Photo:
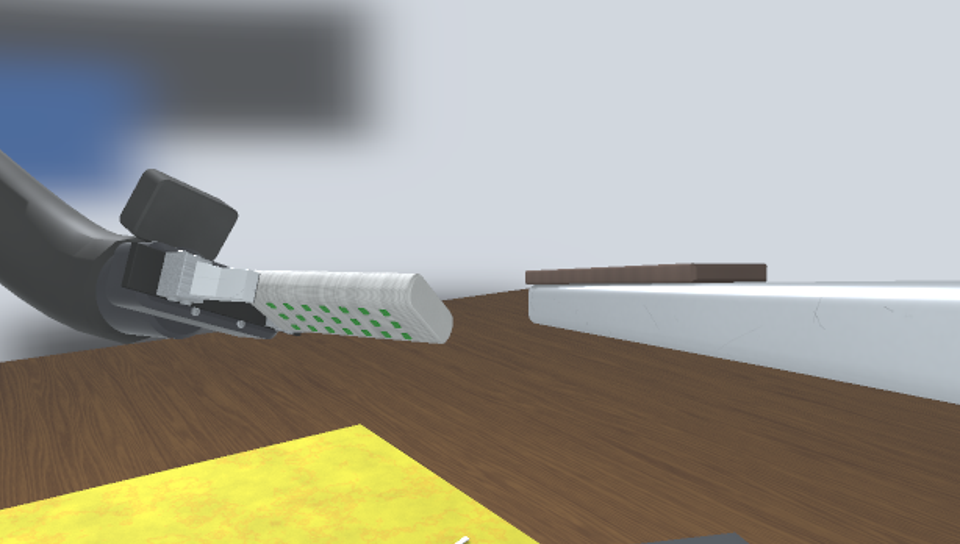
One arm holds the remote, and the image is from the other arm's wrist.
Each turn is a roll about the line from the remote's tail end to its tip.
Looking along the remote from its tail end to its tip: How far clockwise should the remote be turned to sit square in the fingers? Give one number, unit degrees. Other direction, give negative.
19

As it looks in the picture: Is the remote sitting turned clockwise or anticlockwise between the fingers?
Clockwise

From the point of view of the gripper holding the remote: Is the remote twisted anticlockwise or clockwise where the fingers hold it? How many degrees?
19 deg anticlockwise
